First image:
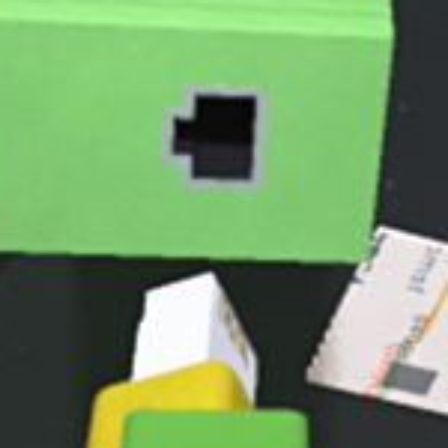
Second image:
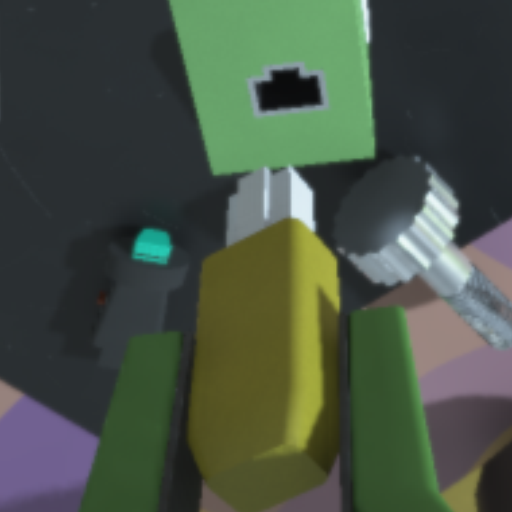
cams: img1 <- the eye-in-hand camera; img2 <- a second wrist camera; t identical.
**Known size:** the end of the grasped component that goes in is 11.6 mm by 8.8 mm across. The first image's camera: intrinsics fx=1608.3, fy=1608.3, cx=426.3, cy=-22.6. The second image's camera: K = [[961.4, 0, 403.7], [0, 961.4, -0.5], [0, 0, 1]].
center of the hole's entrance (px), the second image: (288, 93)
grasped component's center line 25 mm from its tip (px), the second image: (269, 314)
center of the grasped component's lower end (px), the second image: (270, 193)
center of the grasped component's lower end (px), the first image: (203, 324)
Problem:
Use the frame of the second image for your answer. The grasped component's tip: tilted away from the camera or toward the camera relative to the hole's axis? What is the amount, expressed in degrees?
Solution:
away, 1°
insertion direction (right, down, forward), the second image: [-0.07, -0.52, 0.85]
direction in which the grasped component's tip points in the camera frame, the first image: [-0.06, -0.48, 0.87]
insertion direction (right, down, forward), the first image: [-0.07, -0.52, 0.85]
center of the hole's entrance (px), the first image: (223, 138)
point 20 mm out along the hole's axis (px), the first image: (216, 257)
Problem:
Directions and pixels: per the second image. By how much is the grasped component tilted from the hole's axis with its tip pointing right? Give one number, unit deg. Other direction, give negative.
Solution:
-2
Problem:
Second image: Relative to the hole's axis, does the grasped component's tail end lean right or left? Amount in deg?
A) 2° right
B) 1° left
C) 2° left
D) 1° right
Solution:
A
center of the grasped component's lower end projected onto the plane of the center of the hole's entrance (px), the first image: (214, 151)
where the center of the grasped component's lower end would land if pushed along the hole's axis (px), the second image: (277, 90)
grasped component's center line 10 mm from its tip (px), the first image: (196, 397)
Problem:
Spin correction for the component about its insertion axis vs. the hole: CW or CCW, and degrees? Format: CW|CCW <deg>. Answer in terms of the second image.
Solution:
CW 24
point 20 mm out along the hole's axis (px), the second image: (284, 164)
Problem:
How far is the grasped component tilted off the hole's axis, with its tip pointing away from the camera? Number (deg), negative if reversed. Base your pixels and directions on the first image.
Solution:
2
